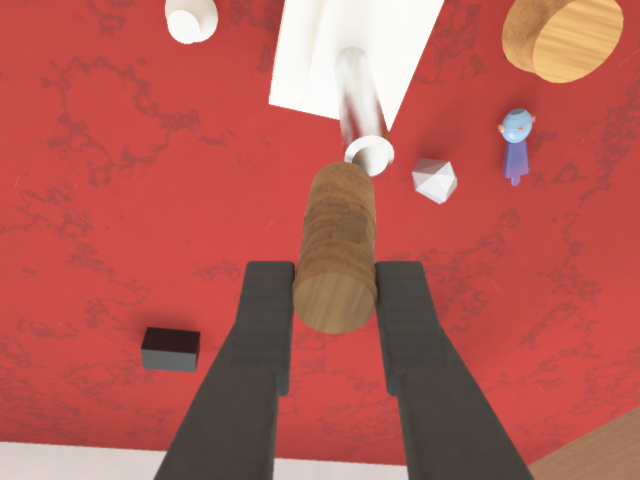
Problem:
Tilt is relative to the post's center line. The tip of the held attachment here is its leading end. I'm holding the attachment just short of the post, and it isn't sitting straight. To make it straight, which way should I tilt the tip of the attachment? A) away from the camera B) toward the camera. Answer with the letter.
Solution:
B

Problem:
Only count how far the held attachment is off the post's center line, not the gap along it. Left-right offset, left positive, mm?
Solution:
9 mm

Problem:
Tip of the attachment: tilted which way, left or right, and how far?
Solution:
4° to the right

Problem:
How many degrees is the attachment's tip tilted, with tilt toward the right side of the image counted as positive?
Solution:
4°

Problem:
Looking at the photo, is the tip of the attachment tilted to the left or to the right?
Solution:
To the right.

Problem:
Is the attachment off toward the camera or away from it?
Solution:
away

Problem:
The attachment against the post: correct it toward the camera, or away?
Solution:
toward the camera

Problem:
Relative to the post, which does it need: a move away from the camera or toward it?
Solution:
toward
